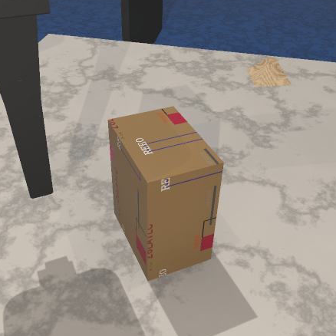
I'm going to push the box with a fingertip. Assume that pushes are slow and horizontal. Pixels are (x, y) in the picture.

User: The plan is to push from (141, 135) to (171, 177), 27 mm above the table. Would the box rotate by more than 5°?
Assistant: Yes.

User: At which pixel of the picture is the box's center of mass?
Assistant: (160, 191)
